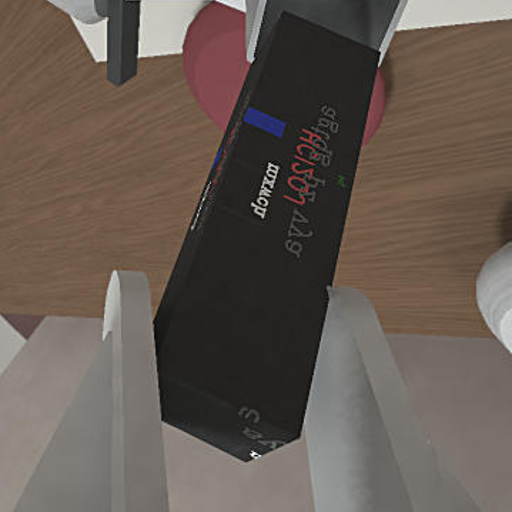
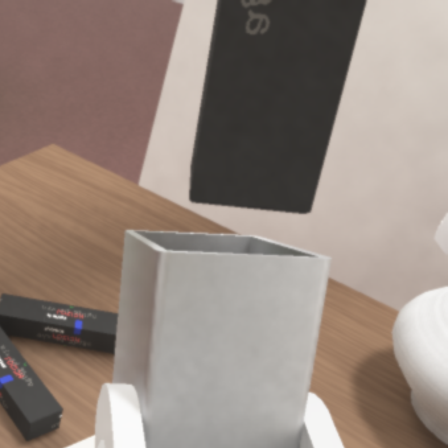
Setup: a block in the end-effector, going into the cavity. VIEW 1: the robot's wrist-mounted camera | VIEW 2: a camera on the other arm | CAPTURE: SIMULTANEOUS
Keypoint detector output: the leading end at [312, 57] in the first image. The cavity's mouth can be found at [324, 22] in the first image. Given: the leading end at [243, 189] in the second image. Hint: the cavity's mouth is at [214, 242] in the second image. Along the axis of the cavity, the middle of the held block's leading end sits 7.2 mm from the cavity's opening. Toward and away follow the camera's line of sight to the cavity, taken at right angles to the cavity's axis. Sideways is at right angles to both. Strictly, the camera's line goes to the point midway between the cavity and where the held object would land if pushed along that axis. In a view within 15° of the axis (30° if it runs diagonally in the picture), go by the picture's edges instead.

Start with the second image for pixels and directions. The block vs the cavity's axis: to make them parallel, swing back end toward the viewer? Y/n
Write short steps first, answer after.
If it were straight, the block would be seen about 89° from end-on
It's seen about 75° from end-on
Its back end leans 89 - 75 = 14° toward the viewer, so its leading end points away from the viewer
Answer: No
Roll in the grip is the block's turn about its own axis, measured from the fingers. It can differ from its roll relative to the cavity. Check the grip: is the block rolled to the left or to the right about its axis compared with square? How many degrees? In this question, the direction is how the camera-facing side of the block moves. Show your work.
Across its leading end, its midline runs from [192, 184] to [295, 194]
Square in the fingers, that would run from [192, 185] to [294, 192]
So it's rolled about 6° to the left
Answer: Left, 6°
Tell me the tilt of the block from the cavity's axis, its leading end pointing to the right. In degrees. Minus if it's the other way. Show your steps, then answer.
Leading end at [243, 189]
20 mm back along its center line: [278, 16]
If it were straight, that would be at [264, 21]
The difference has a component of 12.3 px to the right
At about 9.1 px/mm, that's 12.3 / 9.1 = 1.4 mm
Its back end leans asin(1.4 / 20) = 4° that way, so its leading end points to the left
Answer: -4
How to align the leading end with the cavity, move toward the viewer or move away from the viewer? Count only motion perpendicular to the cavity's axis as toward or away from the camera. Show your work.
The second image: leading end at [243, 189], cavity at [214, 242]
The first image: leading end at [312, 57], cavity at [324, 22]
Let g be the gap along the axis, d the offset away from the second image's camera, and s the offset to the right in the second image
s ≈ 2.7 mm
In the second image it looks 7.1 mm out along the axis: 0.99 g + 0.1 d = 7.1
In the first image it looks -2.7 mm across the axis (right is positive): 0.78 d - 0.63 s = -2.7
Solving: g = 7.3 mm, d = -1.3 mm
Answer: Away
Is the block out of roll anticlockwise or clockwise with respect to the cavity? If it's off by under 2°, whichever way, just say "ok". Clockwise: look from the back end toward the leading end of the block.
Clockwise
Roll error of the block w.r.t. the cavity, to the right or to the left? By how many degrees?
Left, 14°
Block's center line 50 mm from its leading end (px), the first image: [245, 282]
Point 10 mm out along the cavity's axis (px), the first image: [329, 59]
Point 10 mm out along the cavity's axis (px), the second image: [223, 166]
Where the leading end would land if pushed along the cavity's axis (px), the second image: [235, 245]
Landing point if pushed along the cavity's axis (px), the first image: [309, 31]
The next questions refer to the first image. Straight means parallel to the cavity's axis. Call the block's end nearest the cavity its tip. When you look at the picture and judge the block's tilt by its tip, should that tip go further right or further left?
The tip should go further left.
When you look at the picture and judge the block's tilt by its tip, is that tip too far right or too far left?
The tip is too far right.
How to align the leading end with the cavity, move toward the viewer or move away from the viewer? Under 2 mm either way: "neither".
neither
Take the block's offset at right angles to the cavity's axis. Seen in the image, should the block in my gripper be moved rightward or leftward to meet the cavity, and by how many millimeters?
Rightward, 2.7 mm
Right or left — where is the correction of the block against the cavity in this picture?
Right
